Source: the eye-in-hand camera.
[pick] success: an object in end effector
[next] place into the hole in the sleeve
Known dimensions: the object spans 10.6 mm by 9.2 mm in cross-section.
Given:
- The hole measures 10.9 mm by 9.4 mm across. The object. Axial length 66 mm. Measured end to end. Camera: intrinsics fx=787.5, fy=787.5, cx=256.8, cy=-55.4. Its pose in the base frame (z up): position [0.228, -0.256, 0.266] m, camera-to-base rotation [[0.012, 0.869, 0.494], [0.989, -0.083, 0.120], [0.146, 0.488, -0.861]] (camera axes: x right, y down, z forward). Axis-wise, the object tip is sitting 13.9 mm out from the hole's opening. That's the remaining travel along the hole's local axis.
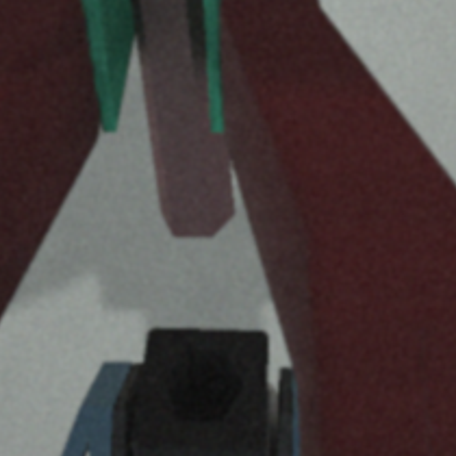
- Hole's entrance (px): x=203, y=384
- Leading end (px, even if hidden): x=198, y=215
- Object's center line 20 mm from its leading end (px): x=184, y=96
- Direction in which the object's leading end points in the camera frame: [0.06, 0.91, 0.41]
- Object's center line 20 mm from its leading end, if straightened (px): x=191, y=115
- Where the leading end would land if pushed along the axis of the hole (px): x=202, y=274

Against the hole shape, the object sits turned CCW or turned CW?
CW

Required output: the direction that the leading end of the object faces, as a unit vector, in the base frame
[0.99, 0.03, 0.10]

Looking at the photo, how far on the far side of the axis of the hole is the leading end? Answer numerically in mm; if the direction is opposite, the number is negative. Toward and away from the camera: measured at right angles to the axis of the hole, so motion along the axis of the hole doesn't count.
+16

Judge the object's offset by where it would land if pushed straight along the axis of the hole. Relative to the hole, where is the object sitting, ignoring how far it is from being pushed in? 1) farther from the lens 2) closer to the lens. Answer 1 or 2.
1

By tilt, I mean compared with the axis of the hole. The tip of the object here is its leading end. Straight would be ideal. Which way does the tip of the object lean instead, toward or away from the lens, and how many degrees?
Toward the lens, 10°

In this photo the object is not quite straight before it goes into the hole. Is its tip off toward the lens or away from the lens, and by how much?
Toward the lens, 10°

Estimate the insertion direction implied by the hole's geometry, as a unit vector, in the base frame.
[1.00, 0.00, -0.08]

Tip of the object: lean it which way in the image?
Left

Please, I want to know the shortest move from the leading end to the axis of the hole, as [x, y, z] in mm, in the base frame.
[1.4, -1.2, 16.1]

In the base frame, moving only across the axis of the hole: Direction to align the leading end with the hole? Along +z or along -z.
+z

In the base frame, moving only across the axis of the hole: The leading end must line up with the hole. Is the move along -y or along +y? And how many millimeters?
-y, 1 mm
